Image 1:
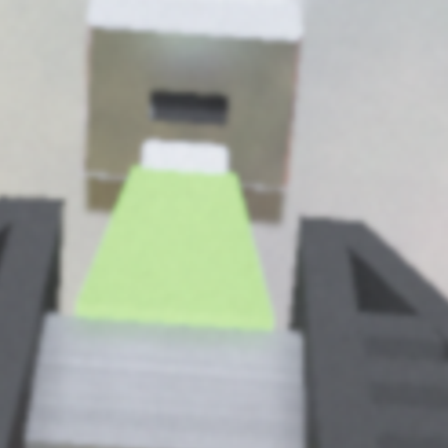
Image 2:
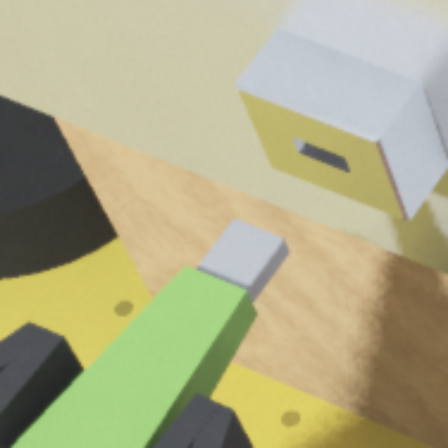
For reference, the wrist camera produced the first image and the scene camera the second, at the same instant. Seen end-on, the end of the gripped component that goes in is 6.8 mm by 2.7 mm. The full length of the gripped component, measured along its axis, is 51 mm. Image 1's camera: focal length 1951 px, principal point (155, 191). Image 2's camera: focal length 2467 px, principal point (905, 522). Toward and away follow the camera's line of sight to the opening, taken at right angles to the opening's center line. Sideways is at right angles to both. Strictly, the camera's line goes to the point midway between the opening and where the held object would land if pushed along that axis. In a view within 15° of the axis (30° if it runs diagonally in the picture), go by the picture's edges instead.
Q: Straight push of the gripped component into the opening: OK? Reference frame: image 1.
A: Yes. It's lined up and straight, so push it straight in.
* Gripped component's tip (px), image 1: (185, 158)
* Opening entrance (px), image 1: (188, 108)
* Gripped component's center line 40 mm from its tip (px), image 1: (168, 394)
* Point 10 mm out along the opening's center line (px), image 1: (185, 150)
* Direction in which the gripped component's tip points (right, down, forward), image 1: [0.04, -0.39, 0.92]
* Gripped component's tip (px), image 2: (262, 235)
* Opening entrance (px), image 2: (321, 155)
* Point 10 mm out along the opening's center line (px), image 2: (272, 222)
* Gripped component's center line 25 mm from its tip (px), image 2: (130, 412)
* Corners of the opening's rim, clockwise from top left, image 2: (291, 136), (345, 157), (351, 174), (298, 153)
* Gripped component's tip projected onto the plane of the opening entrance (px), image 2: (321, 155)
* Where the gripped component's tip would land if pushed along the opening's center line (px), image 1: (188, 108)
